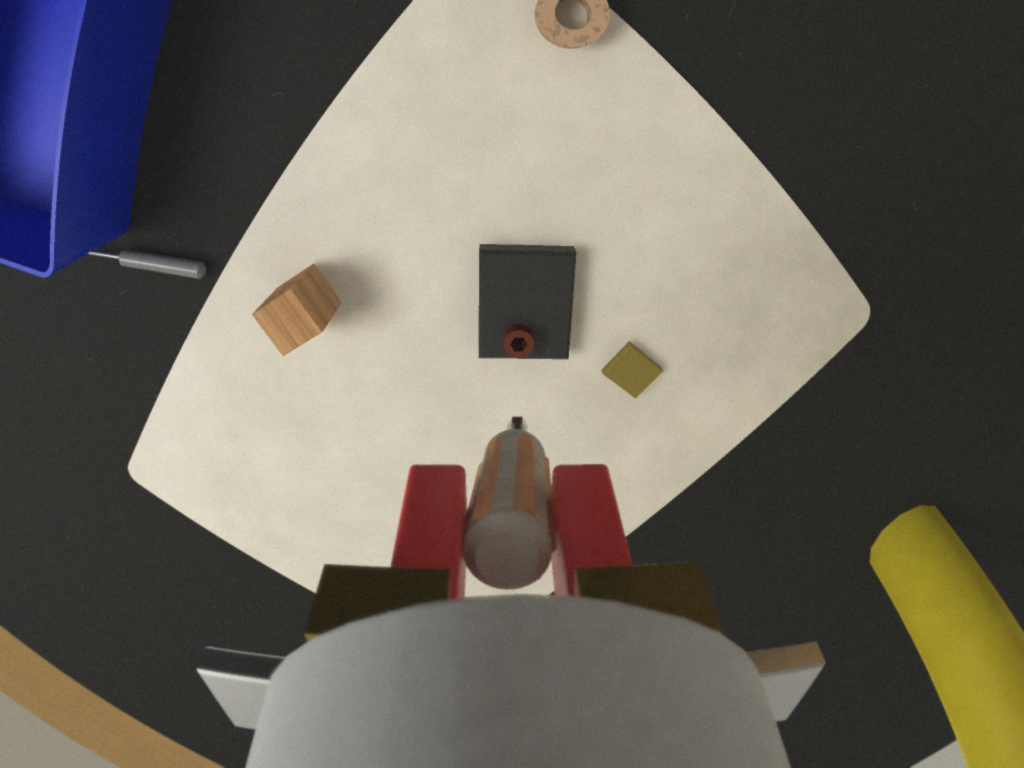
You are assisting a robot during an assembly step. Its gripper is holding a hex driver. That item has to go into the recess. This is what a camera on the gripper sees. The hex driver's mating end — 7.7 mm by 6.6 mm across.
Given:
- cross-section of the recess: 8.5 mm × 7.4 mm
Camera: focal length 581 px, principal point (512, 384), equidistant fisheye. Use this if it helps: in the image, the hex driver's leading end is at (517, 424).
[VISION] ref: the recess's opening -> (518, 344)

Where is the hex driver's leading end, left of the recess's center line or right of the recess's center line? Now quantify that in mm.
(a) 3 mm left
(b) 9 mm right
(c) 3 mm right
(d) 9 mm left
a
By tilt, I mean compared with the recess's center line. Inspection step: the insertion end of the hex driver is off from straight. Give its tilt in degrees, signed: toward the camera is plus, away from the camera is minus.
-17°
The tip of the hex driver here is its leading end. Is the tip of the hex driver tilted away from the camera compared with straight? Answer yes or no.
yes
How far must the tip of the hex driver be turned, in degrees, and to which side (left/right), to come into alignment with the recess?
2 degrees, left
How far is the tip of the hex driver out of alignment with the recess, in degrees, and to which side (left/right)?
2 degrees, right
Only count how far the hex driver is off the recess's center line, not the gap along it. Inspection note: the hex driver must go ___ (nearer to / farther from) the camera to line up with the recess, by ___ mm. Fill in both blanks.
Farther from, 1 mm
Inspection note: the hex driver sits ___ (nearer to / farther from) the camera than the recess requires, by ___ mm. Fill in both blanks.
Nearer to, 1 mm
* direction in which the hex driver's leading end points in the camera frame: [0.03, -0.21, 0.98]
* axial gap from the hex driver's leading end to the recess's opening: 71 mm
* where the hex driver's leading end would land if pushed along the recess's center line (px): (513, 342)
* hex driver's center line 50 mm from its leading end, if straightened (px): (522, 516)
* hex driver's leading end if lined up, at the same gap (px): (524, 427)
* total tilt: 17°
